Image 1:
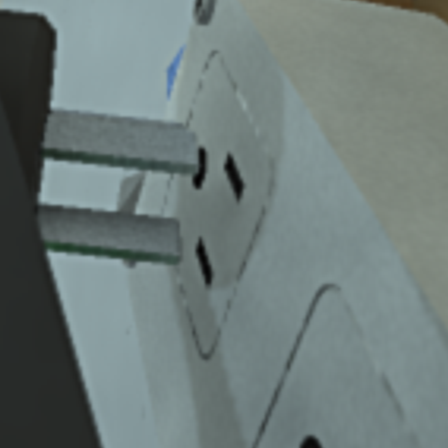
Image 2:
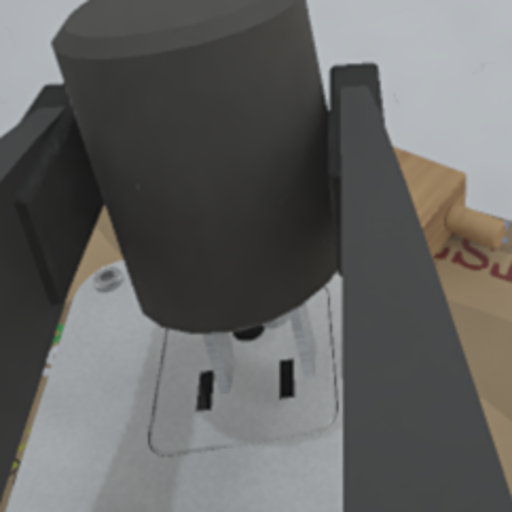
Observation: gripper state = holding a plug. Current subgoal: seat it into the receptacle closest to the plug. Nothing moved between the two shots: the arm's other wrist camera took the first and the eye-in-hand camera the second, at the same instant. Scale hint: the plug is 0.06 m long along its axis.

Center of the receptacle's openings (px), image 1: (209, 194)
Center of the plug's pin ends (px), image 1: (186, 171)
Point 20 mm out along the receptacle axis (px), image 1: (52, 173)
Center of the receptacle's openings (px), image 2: (247, 357)
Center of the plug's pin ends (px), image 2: (273, 346)
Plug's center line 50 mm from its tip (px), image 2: (198, 61)
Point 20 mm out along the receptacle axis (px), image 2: (234, 267)
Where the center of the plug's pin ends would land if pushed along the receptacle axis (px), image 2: (275, 366)
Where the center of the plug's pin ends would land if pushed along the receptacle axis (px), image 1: (224, 176)

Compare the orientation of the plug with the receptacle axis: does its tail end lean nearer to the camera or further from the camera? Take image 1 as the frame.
Further

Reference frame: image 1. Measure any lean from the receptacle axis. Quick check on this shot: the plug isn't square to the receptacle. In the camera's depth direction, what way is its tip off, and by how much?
Toward the camera, 10°

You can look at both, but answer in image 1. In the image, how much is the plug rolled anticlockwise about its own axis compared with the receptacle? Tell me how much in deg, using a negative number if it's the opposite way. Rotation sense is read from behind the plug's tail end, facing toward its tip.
-4

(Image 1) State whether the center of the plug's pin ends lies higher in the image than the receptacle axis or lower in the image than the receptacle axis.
Higher

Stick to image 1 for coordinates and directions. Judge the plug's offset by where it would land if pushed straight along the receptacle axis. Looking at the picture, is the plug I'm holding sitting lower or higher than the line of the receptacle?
higher

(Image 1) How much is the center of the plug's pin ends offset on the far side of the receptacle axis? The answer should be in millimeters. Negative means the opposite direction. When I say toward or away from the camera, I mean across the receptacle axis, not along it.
-4.7

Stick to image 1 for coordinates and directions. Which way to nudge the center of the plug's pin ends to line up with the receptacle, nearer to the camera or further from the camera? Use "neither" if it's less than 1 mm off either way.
Further

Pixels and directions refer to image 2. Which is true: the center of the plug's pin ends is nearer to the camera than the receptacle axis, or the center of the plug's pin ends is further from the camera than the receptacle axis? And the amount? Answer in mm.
Nearer, 3.2 mm

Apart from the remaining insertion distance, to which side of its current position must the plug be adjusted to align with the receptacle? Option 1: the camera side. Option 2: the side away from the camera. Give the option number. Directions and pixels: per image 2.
2
